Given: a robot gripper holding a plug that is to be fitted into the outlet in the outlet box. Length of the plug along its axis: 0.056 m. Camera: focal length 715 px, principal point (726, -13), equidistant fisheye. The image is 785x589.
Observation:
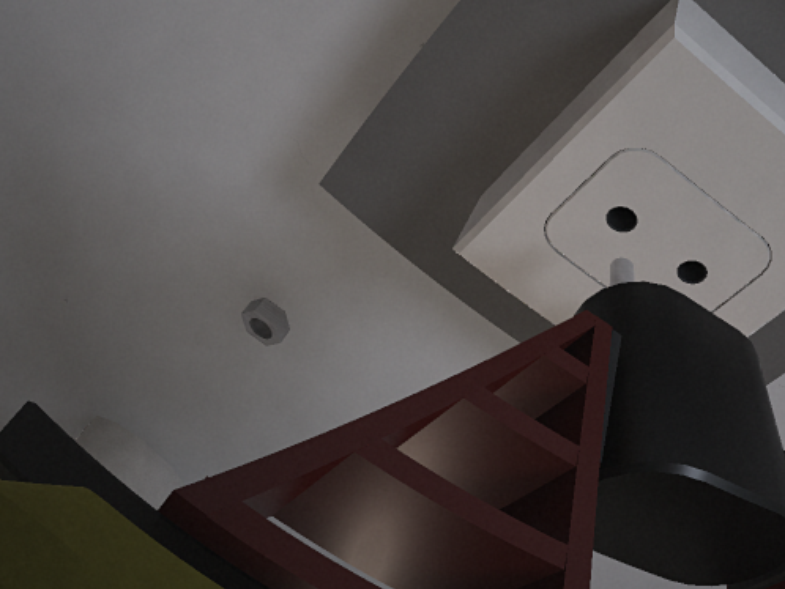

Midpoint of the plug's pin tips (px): (660, 292)
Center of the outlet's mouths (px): (657, 246)
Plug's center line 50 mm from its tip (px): (682, 502)

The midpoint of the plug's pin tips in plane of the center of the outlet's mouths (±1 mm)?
No
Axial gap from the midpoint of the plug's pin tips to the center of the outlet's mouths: 13 mm
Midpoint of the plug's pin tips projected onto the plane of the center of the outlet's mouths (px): (665, 252)

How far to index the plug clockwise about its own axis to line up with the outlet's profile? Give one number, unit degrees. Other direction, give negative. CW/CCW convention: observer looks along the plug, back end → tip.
0

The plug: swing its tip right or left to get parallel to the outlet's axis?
Right

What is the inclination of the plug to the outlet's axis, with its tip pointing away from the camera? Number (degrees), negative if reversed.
4

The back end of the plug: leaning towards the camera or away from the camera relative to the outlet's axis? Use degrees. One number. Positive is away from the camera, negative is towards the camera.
-4

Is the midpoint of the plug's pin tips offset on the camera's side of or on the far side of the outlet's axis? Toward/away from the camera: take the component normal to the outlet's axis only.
Far side

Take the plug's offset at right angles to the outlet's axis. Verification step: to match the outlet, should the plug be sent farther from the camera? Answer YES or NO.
NO

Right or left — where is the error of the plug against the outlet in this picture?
Right
